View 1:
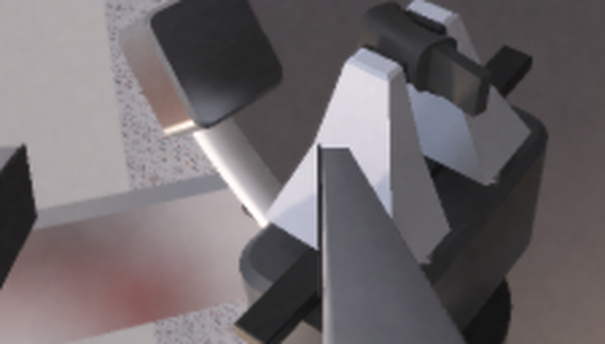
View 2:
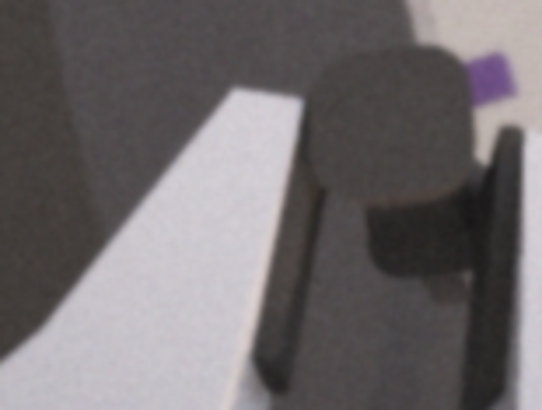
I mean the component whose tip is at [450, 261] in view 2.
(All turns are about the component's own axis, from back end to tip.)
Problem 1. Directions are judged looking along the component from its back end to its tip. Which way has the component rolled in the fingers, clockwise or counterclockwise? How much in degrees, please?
11.0 degrees counterclockwise
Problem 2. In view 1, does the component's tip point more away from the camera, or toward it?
Toward
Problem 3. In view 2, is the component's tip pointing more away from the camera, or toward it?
Away
